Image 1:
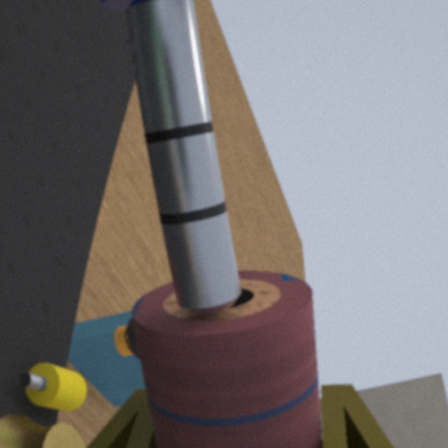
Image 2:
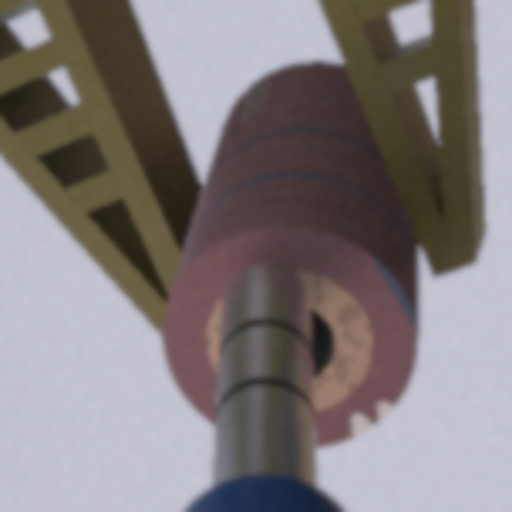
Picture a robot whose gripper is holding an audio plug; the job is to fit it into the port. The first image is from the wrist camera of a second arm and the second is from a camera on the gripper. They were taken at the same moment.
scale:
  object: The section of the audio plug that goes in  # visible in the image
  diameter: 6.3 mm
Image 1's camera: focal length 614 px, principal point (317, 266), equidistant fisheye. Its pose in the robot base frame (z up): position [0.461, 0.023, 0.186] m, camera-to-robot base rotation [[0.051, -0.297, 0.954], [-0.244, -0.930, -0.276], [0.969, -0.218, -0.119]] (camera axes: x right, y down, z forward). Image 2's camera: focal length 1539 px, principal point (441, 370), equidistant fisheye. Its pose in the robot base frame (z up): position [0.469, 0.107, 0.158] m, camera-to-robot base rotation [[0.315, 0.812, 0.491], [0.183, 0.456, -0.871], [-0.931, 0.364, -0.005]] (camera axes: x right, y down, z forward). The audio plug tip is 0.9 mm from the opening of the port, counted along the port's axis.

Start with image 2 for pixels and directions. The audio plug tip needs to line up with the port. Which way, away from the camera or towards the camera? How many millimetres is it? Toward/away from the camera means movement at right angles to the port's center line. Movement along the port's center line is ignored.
4.0 mm away
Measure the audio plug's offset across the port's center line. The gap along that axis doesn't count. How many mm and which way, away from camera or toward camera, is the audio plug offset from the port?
4.0 mm toward the camera.
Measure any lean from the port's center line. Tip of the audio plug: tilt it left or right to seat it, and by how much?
Right by 5°
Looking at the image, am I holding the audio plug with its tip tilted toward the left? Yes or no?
Yes
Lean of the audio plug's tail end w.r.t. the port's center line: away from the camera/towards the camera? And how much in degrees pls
1 degree towards
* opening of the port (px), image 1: (221, 298)
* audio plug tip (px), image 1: (211, 306)
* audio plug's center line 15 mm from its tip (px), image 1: (182, 153)
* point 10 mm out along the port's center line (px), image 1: (211, 204)
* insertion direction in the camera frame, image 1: [0.06, 0.95, 0.29]
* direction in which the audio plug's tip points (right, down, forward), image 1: [0.14, 0.95, 0.26]
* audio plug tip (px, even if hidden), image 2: (266, 296)
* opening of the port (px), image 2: (289, 343)
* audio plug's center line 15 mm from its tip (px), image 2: (265, 407)
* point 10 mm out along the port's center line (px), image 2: (278, 416)
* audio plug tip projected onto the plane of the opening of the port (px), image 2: (267, 291)
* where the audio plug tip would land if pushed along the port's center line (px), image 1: (212, 314)
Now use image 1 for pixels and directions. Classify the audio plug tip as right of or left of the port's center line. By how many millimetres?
1.2 mm left
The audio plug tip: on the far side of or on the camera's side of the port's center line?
camera's side
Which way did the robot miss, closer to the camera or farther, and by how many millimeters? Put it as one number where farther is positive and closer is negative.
-4.5 mm
